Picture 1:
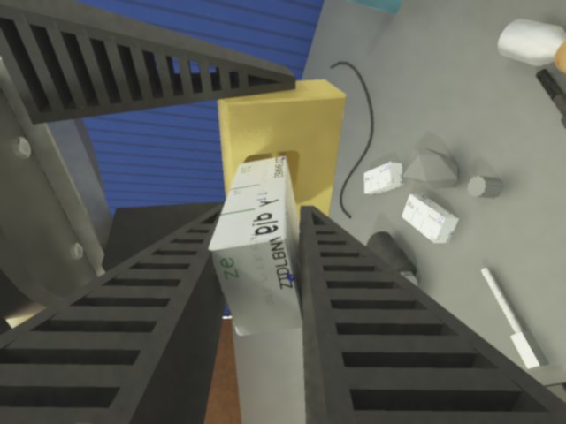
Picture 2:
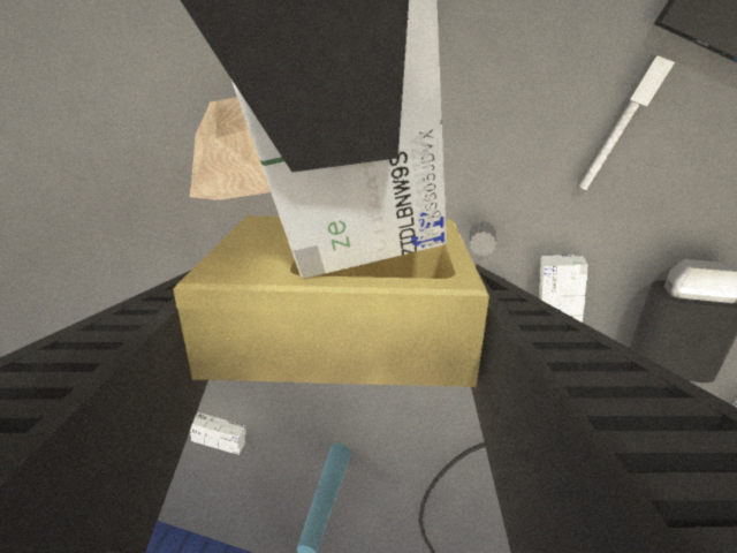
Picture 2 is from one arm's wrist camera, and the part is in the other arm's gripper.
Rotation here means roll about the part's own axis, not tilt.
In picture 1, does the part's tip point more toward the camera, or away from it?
away
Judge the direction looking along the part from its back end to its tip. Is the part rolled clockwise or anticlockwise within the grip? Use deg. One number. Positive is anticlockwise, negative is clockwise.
+11.2
